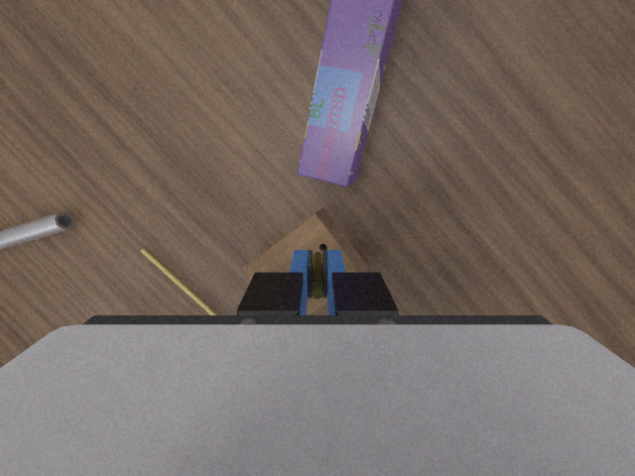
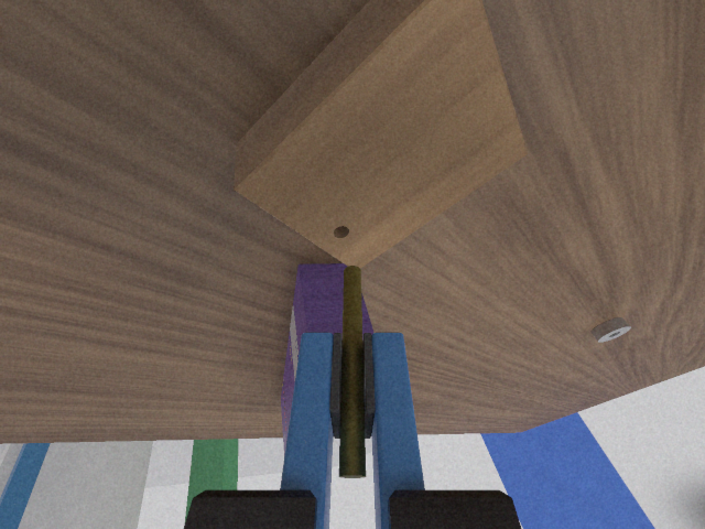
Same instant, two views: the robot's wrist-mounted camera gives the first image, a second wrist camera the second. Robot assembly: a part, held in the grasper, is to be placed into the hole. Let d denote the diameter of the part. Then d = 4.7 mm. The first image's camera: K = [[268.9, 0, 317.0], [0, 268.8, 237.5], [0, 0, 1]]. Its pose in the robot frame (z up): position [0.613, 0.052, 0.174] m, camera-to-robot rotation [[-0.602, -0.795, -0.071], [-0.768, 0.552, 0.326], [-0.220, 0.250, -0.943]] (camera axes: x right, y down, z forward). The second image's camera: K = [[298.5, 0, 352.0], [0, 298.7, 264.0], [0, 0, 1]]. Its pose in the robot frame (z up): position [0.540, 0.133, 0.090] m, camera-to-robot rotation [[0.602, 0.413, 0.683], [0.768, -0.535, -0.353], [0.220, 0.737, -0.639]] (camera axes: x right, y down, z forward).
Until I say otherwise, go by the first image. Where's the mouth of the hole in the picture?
(323, 247)

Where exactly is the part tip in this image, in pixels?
(317, 255)

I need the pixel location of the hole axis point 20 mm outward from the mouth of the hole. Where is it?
(315, 258)

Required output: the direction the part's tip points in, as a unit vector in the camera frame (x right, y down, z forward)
[0.00, -0.25, 0.97]

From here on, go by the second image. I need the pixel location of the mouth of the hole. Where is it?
(341, 232)

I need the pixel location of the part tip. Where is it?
(352, 271)

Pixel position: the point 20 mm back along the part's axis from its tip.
(352, 340)

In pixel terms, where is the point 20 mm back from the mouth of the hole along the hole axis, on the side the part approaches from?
(356, 283)

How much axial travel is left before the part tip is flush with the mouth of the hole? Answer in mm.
15.6 mm

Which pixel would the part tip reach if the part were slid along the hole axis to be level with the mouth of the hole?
(341, 232)

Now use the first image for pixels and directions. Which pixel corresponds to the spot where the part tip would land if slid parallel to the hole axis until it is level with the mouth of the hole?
(323, 247)

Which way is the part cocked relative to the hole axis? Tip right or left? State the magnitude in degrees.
13 degrees left

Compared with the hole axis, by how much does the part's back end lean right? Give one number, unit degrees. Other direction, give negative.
13

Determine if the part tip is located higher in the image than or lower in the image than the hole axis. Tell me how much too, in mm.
0.0 mm

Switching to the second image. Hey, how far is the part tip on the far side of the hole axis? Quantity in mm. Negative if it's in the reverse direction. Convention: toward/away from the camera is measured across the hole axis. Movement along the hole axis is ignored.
-0.1
